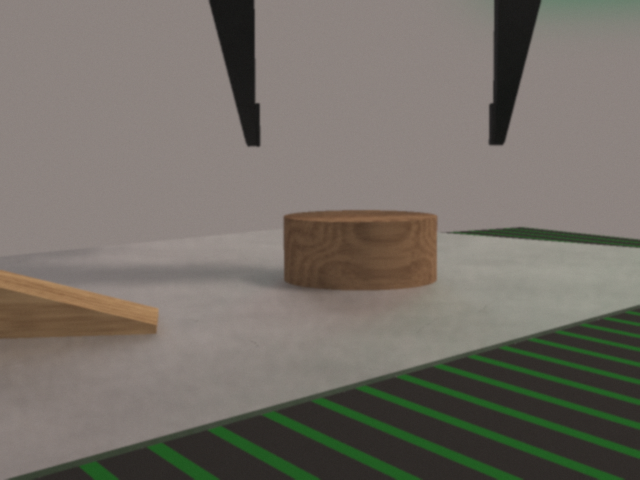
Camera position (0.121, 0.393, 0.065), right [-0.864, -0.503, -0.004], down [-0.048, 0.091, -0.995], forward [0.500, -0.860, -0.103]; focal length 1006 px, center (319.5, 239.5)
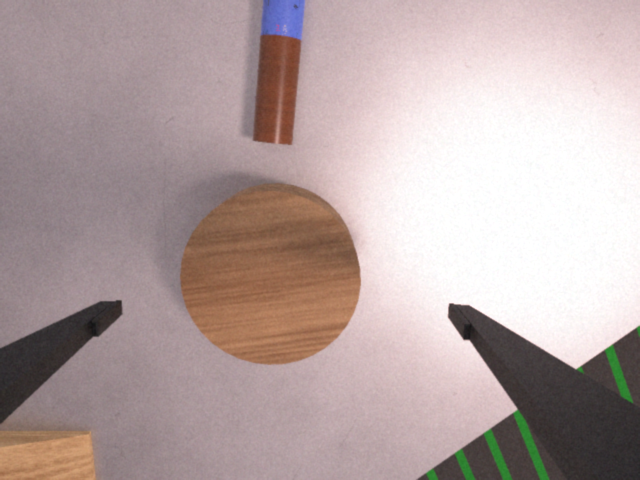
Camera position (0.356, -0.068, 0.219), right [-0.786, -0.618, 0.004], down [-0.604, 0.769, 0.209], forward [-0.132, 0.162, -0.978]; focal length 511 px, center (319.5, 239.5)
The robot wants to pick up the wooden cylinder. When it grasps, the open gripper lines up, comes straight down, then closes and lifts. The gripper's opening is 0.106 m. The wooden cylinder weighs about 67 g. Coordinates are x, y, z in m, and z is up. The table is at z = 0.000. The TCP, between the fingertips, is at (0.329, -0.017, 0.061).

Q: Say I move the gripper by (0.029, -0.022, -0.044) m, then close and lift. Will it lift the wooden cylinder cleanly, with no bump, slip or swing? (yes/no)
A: no

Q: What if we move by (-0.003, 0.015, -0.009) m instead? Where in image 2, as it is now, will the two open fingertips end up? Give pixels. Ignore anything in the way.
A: (115, 334) and (419, 337)

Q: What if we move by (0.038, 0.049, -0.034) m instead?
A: (5, 313) and (273, 316)

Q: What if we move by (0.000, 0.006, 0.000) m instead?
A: (112, 319) and (435, 322)

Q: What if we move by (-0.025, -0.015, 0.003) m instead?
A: (208, 320) and (537, 323)
